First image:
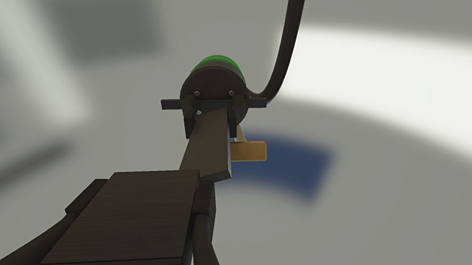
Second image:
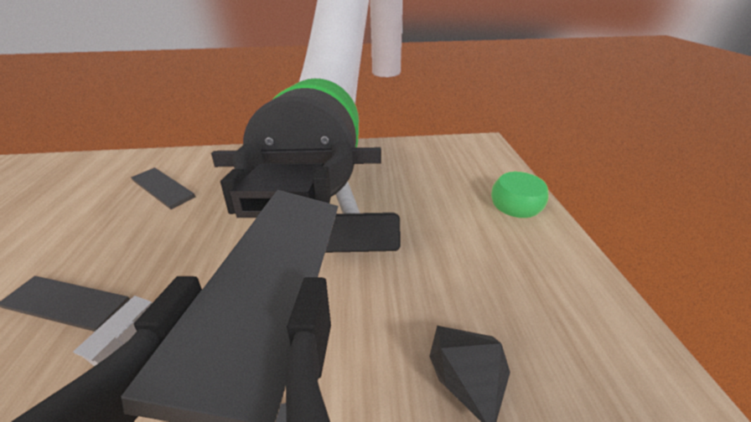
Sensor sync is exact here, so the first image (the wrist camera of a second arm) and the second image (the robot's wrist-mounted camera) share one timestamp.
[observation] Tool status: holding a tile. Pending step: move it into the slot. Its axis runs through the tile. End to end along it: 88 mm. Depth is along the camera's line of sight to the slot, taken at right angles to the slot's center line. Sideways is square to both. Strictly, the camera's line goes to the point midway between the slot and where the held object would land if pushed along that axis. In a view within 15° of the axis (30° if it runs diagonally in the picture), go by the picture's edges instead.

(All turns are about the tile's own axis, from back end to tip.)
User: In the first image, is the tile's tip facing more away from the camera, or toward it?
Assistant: Toward
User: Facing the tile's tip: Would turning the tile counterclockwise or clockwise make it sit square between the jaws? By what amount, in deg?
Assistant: 17° clockwise
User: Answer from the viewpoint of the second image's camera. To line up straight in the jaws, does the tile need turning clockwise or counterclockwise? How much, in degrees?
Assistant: 17° counterclockwise
